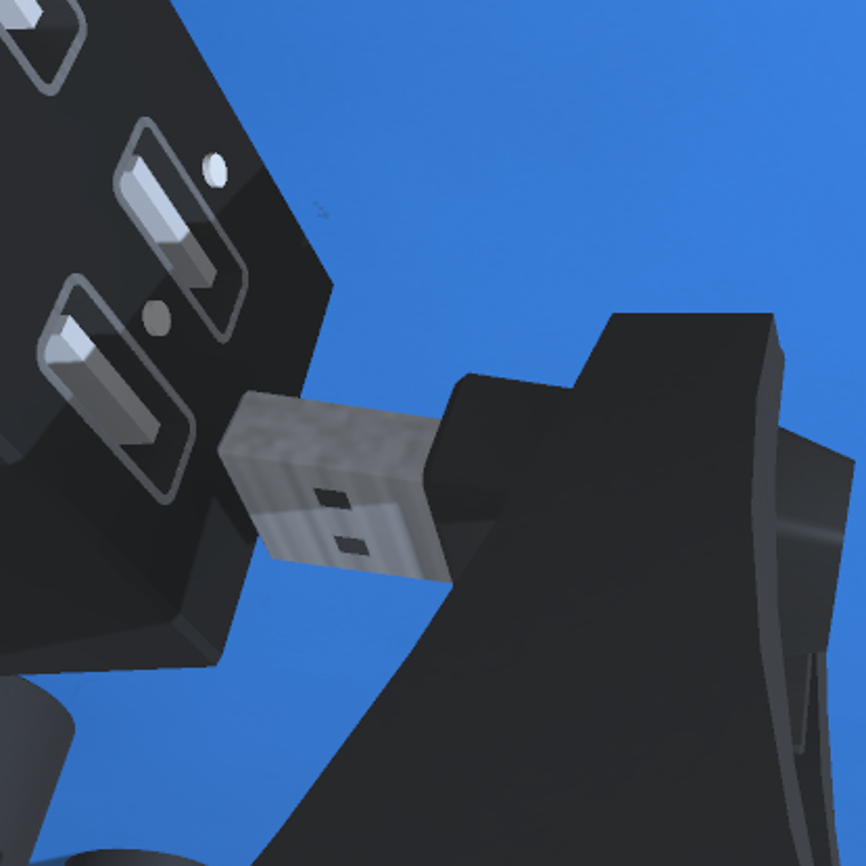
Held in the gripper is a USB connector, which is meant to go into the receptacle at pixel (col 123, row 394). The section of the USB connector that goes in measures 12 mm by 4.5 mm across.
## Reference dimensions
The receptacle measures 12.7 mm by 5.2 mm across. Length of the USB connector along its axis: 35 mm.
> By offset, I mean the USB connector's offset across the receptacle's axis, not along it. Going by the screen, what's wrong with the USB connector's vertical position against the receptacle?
It's low

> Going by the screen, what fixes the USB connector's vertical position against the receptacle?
Bring it higher

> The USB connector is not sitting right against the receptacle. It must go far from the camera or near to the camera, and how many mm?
Near to the camera, by 7.8 mm.

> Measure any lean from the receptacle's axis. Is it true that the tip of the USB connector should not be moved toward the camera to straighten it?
Yes

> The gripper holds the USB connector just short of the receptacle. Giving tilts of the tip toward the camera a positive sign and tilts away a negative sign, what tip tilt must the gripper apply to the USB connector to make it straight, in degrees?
-4°

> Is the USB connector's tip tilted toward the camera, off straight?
Yes.

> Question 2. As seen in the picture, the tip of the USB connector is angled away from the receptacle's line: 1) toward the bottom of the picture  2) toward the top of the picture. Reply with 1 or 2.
2

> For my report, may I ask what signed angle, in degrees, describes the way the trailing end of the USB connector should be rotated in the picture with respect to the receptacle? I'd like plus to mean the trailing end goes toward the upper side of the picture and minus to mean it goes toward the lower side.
+11°

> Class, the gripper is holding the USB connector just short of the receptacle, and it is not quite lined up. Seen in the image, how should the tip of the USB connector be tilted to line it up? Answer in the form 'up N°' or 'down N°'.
down 11°
